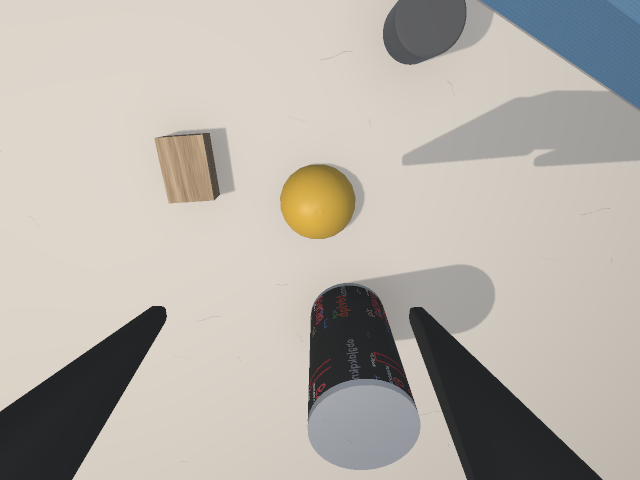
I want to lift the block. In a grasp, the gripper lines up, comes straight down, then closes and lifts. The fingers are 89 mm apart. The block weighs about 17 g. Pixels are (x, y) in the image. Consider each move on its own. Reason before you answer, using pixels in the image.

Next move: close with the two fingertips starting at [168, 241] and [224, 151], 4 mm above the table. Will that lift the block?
Way in: clear.
The fingers overlap it by 14 mm from their tips.
They meet a corner or a slope.
That's too steep for friction to hold.
Answer: No

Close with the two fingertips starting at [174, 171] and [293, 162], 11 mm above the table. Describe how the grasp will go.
Way in: a finger hits the block at [165, 171].
Answer: A finger hits the block on the way in.

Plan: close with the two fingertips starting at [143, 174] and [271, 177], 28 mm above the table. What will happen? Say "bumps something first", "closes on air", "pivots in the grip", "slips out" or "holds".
Way in: clear.
Between the pads: nothing. They close 10 mm short of it.
Answer: closes on air

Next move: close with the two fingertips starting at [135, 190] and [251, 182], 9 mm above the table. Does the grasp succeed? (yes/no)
Way in: clear.
The fingers overlap it by 9 mm from their tips.
Width at the pads: 33 mm
Once gripped, the pads press on it head-on.
Weight: about 17 g
Center of mass: [189, 168], 14 mm horizontally from the middle of where it's gripped
The pads can hold that.
Answer: yes

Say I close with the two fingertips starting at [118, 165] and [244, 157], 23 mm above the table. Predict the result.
Way in: clear.
Between the pads: nothing. They close 5 mm short of it.
Answer: The fingers miss it, and close on air.

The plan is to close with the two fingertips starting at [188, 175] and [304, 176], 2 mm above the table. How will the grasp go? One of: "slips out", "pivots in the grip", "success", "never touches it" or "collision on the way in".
Way in: a finger hits the dome at [307, 185].
Answer: collision on the way in
